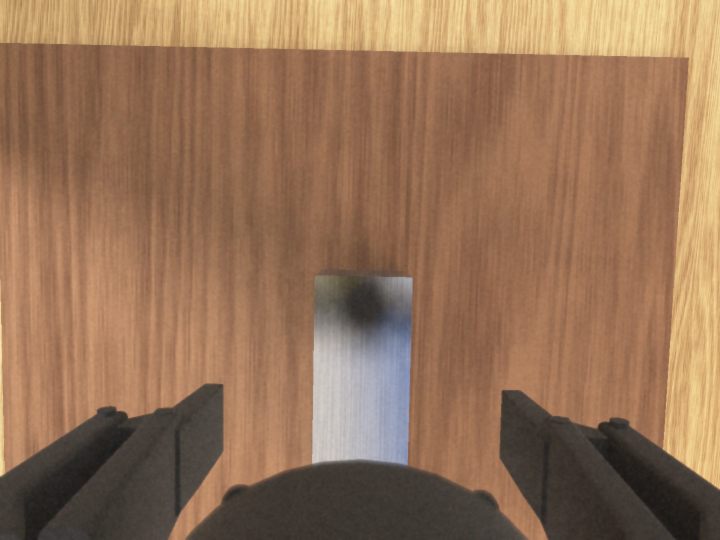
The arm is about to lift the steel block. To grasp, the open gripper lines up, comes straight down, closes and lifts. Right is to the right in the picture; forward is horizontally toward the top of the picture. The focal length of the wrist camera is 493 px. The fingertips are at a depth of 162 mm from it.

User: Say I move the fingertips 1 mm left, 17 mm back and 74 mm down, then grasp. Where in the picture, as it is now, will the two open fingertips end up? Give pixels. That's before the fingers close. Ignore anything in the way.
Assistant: [266, 396] and [455, 400]

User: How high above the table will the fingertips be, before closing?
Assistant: 49 mm

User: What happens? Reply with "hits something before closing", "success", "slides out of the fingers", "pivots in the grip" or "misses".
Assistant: misses

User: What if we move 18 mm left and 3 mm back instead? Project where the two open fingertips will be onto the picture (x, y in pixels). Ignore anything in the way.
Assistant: [169, 425] and [445, 431]

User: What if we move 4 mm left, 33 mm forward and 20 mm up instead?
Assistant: [186, 330] and [507, 336]

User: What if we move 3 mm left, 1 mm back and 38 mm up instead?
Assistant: [170, 476] and [530, 485]

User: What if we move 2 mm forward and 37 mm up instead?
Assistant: [181, 465] and [540, 473]

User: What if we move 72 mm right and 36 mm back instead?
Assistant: [439, 523] and [715, 530]

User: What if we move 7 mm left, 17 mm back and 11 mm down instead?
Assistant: [212, 454] and [469, 459]

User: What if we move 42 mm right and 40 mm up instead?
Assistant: [346, 476] and [714, 485]
